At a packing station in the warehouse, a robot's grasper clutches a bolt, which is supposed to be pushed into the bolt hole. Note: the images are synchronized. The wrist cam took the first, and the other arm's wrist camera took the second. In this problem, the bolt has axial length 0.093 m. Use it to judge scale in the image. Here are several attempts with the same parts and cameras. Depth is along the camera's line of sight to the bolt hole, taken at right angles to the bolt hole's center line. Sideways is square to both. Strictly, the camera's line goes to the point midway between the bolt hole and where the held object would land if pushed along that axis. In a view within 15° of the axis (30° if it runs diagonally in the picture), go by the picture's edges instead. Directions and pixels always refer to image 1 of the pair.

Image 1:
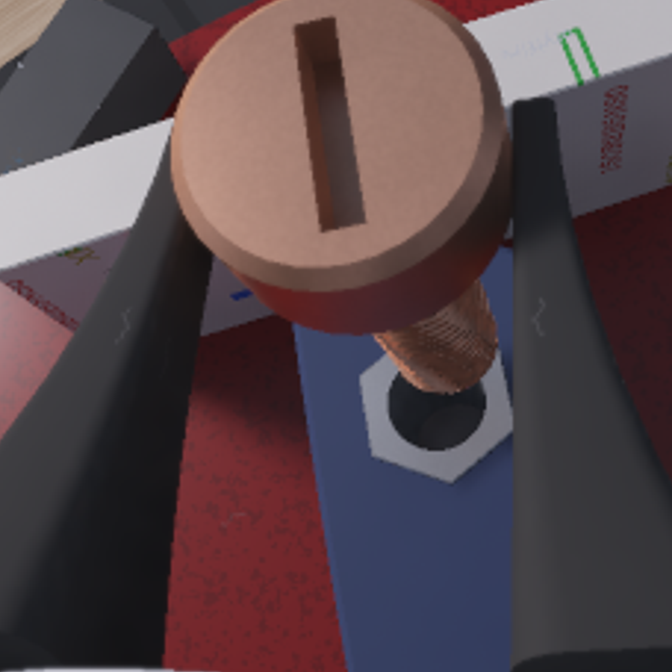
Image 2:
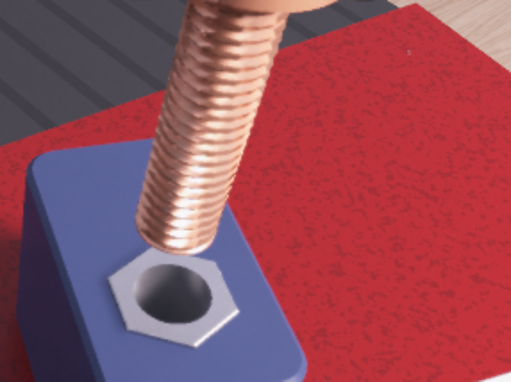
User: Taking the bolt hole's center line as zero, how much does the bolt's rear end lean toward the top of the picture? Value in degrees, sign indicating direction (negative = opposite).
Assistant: 0
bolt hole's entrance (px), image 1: (436, 402)
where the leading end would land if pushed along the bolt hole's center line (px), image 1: (460, 380)
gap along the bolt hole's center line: 30.0 mm

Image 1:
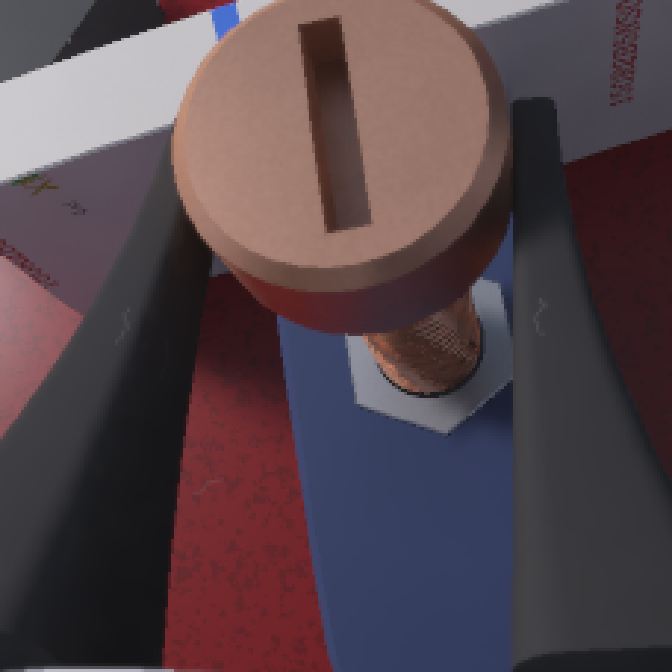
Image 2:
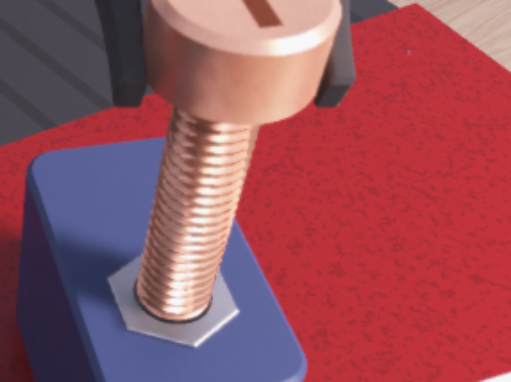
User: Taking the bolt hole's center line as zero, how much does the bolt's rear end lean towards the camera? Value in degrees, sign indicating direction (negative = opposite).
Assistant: 0
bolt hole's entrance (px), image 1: (429, 343)
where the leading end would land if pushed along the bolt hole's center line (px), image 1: (429, 343)
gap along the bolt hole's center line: 0.2 mm

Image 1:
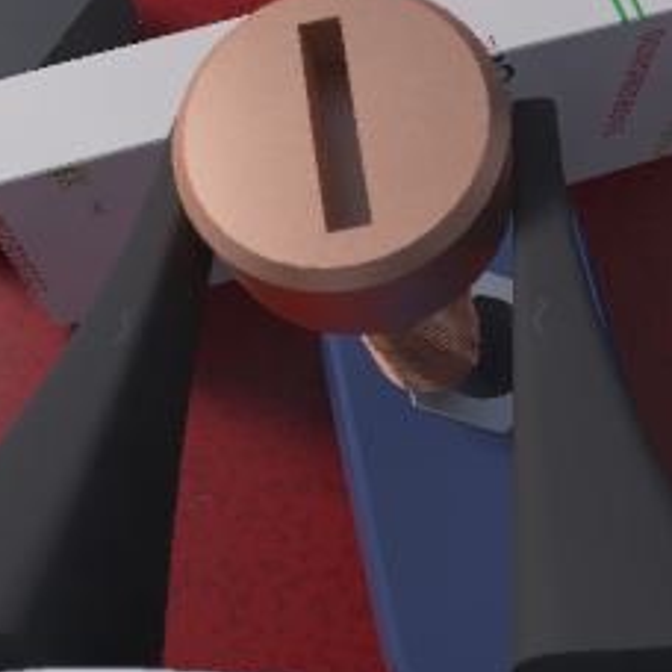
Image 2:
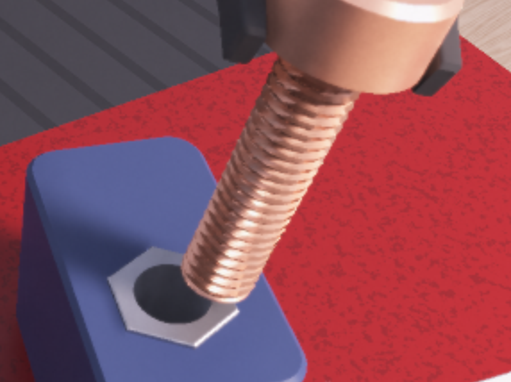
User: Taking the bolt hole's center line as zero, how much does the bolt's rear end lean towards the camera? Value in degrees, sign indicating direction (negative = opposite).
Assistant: 5
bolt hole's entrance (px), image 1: (482, 346)
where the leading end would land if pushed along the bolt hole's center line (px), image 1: (427, 351)
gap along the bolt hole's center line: 5.3 mm
